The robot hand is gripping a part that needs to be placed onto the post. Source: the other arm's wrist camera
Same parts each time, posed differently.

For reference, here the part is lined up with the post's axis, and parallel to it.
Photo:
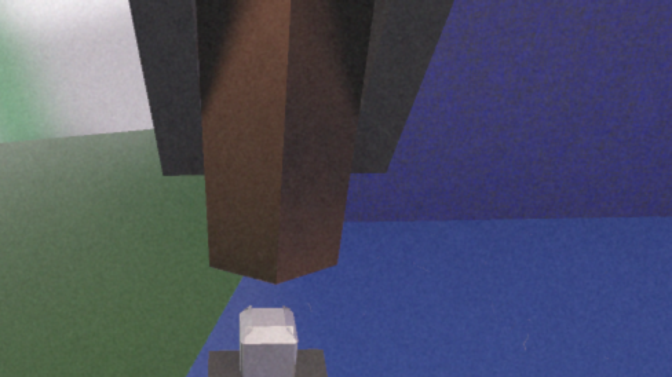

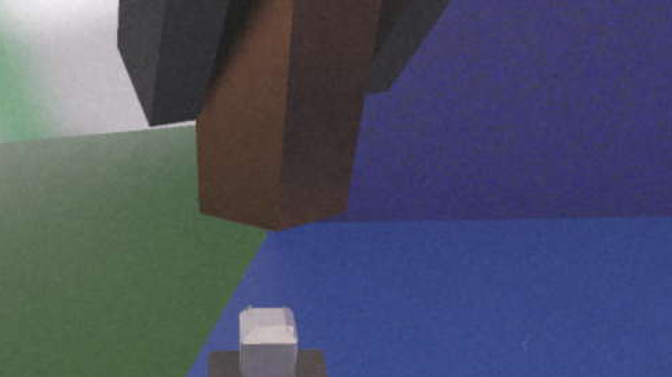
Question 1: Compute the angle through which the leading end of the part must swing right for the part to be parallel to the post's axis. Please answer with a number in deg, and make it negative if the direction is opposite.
1

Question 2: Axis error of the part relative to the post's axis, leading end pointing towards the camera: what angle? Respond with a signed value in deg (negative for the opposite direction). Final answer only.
-1

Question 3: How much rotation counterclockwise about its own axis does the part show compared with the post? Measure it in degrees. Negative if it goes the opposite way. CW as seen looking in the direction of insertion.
1
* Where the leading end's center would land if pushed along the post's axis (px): x=264, y=329

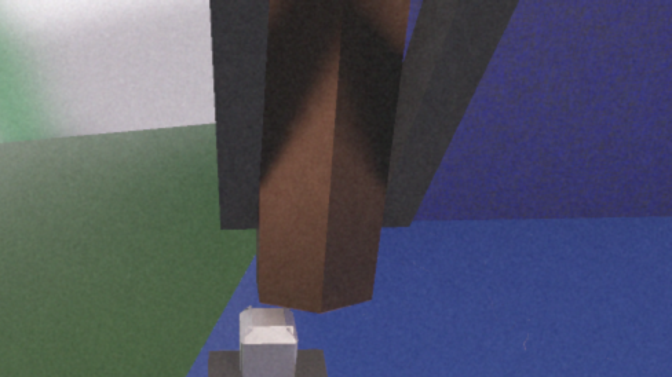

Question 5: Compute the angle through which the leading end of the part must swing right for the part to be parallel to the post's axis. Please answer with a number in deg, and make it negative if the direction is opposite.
-2

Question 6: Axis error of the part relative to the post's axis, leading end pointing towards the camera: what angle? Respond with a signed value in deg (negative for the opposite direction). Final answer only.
11

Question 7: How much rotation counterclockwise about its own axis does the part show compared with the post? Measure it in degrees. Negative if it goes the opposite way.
0
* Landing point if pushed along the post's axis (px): x=309, y=302
